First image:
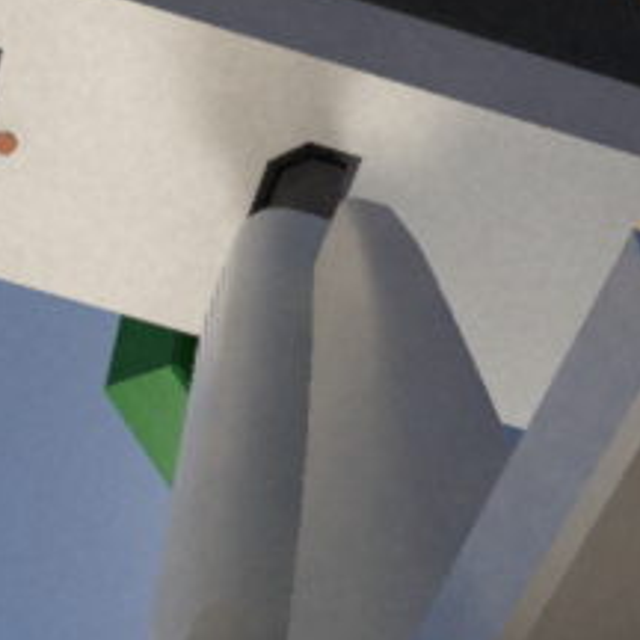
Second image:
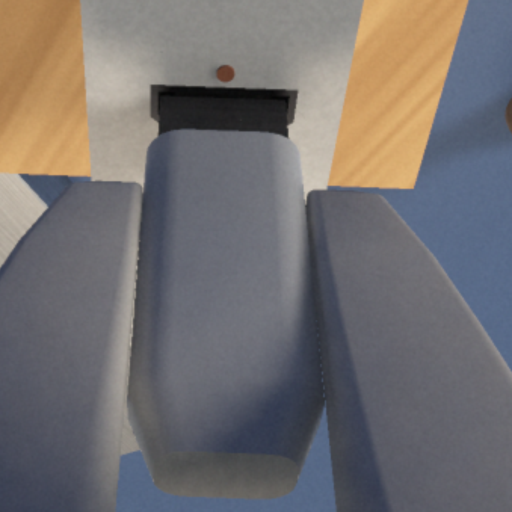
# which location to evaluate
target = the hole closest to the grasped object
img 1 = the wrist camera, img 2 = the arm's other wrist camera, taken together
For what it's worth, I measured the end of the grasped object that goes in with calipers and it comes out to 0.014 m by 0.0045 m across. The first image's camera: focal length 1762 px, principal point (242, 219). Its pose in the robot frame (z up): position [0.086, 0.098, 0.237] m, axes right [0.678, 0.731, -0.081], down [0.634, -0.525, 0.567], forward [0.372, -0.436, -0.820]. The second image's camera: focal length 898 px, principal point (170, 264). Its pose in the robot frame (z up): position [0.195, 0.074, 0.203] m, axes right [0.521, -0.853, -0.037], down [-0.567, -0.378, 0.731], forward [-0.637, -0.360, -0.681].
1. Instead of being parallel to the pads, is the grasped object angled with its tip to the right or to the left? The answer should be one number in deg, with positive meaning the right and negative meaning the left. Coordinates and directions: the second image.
0
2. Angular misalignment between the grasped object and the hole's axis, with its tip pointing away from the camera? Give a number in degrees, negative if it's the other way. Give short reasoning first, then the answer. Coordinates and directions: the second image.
Tip at (221, 112)
30 mm back along its center line: (223, 317)
If it were straight, that would be at (222, 315)
The difference has a component of 1.6 px further from the camera
At about 7.0 px/mm, that's 1.6 / 7.0 = 0.2 mm
Its tail end leans asin(0.2 / 30) = 0° that way
=> 0
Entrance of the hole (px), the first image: (289, 225)
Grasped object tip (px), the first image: (290, 226)
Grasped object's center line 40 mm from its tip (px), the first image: (246, 592)
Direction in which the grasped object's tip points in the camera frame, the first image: [0.09, -0.57, 0.82]
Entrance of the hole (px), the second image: (222, 112)
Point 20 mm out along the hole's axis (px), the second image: (222, 236)
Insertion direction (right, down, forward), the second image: [0.04, -0.73, 0.68]
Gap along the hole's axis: 0.2 mm
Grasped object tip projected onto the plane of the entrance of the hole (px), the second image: (221, 111)
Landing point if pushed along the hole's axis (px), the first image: (290, 225)
